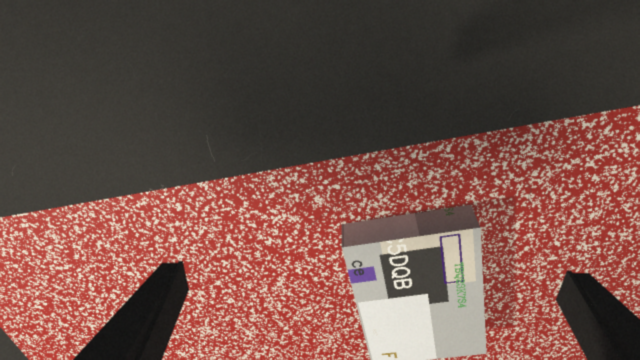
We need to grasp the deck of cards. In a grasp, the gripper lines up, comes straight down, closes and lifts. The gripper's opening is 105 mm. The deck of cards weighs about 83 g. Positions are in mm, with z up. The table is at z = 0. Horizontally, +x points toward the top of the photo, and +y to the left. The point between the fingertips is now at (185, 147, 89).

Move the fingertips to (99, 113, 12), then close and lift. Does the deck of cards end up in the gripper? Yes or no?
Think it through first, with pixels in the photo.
Open fingertips: (318, 293) and (519, 299)
Their height above the table: 12 mm
Way in: clear.
The fingers overlap it by 6 mm from their tips.
Width at the pads: 67 mm
Once gripped, the pads press on it about 10° from head-on.
Weight: about 83 g
Center of mass: (417, 291), 1 mm horizontally from the middle of where it's gripped
The pads can hold that.
Answer: Yes
